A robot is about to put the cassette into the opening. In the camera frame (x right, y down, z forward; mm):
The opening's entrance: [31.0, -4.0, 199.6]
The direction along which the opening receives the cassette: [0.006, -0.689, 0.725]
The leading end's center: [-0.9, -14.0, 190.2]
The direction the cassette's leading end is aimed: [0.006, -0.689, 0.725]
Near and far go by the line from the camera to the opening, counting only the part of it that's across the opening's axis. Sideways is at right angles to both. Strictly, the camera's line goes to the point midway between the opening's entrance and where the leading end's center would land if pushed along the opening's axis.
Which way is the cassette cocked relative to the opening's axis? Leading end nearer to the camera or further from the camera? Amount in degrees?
0 degrees
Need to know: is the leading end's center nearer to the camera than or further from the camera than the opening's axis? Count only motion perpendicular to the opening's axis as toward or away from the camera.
Nearer
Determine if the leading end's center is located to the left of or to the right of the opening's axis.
Left
